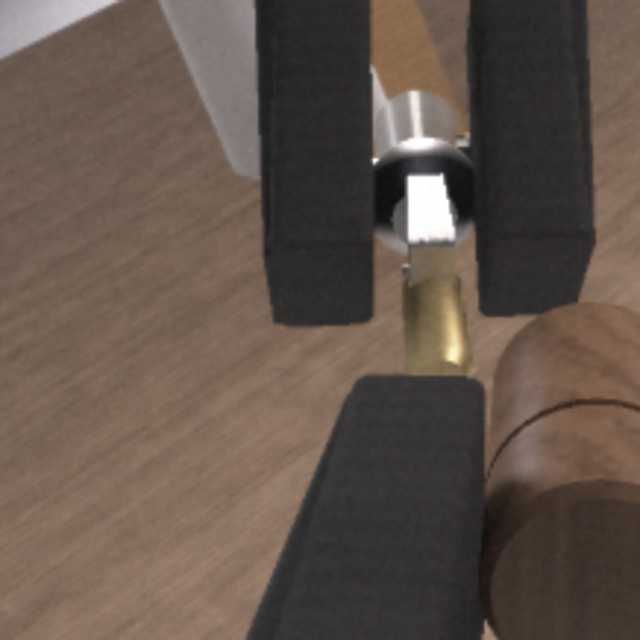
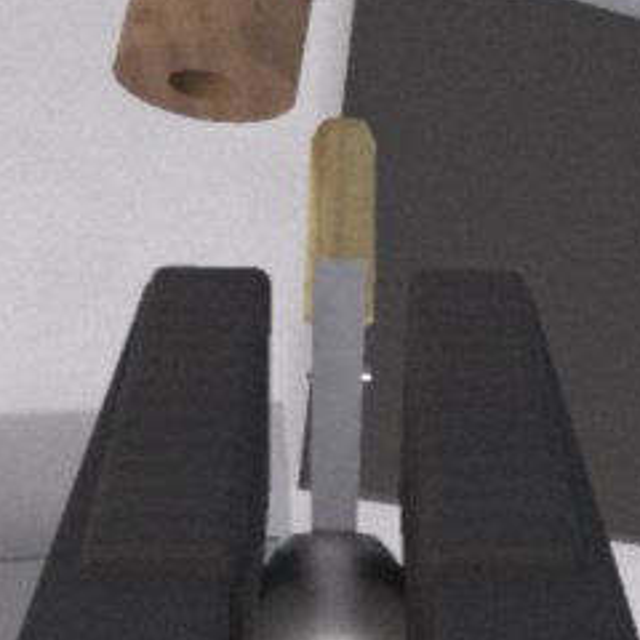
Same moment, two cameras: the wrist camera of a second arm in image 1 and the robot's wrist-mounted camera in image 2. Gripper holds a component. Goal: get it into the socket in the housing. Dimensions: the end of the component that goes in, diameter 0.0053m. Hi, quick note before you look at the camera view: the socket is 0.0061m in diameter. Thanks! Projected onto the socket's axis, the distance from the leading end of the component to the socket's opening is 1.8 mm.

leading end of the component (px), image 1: (440, 381)
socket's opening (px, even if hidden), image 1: (590, 390)
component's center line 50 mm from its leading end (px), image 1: (418, 146)
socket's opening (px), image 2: (204, 85)
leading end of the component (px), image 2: (342, 125)
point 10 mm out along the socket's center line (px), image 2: (180, 201)
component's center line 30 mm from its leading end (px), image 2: (334, 521)
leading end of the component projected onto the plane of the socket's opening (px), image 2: (345, 105)
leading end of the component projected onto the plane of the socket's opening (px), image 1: (439, 394)
